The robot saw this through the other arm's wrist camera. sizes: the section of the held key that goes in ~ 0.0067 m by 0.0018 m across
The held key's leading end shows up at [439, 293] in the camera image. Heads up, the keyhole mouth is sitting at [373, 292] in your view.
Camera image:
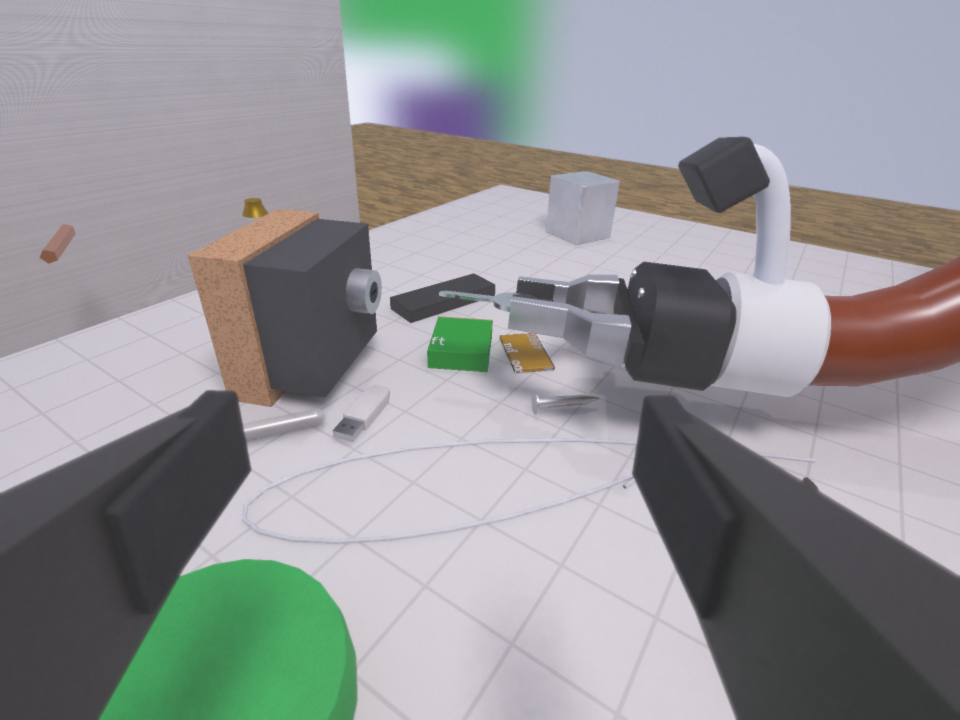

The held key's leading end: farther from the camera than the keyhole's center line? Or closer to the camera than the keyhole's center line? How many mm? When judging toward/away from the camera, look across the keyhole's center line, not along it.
8.2 mm closer
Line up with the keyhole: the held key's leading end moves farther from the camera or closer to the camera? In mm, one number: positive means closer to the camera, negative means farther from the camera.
-8.2
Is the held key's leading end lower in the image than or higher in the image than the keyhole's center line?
Higher
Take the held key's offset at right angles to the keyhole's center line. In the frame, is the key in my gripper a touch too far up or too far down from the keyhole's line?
up
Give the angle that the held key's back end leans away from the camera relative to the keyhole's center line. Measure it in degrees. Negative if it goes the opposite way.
0
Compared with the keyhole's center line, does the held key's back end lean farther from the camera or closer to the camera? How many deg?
0°
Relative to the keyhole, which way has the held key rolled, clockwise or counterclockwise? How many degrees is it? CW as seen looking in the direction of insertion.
Can't tell exactly from this view: probably between 24° clockwise and 15° counterclockwise. I'd look again from closer, or from another side.
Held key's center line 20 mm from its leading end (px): [474, 297]
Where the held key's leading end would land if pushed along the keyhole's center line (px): [369, 285]
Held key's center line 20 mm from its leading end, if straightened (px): [474, 297]
